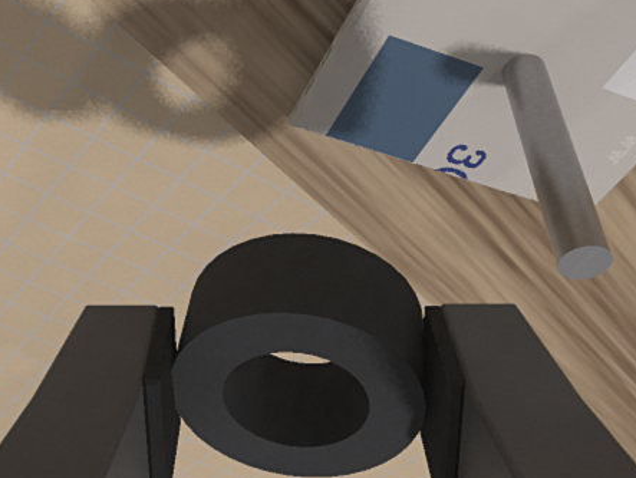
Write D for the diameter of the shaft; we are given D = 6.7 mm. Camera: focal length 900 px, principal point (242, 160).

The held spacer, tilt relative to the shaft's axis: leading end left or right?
right
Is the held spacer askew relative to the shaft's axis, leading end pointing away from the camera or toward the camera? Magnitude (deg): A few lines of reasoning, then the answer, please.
Leading end at (305, 318)
10 mm back along its center line: (297, 380)
If it were straight, that would be at (307, 386)
The difference has a component of 7.0 px toward the camera
At about 4.67 px/mm, that's 7.0 / 4.67 = 1.5 mm
Its back end leans asin(1.5 / 10) = 9° that way, so its leading end points away from the camera
=> away, 9°
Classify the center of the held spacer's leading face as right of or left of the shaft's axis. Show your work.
Leading end at (305, 318), shaft at (585, 263)
Gap along the axis ≈ 4.0 mm
Pushed straight on, it lands at (304, 293)
Its miss has a component of 282.2 px left
Scale that way ≈ 7.89 px/mm
Offset = 282.2 / 7.89 = 35.8 mm
=> left
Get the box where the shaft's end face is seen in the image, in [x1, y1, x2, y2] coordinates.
[557, 245, 613, 279]
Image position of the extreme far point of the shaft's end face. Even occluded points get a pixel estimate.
(585, 279)
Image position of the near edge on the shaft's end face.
(585, 246)
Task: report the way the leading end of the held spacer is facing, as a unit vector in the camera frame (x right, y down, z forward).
[0.14, -0.60, 0.79]
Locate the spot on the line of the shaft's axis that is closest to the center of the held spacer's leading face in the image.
(593, 288)
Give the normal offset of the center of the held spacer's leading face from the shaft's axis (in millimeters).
35.8 mm
